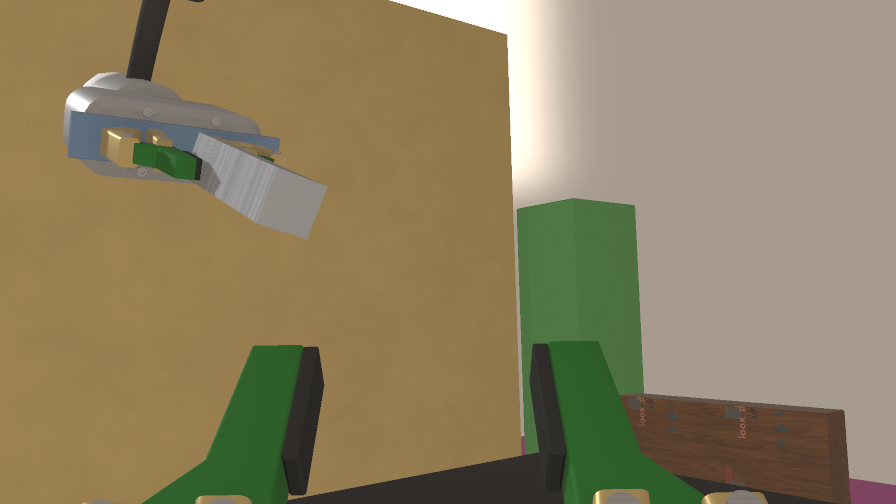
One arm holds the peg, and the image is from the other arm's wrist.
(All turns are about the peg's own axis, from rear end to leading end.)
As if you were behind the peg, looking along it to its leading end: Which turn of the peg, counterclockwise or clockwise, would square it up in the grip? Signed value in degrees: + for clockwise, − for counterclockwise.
14
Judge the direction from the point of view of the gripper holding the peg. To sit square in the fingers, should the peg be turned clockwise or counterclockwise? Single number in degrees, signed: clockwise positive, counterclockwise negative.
14
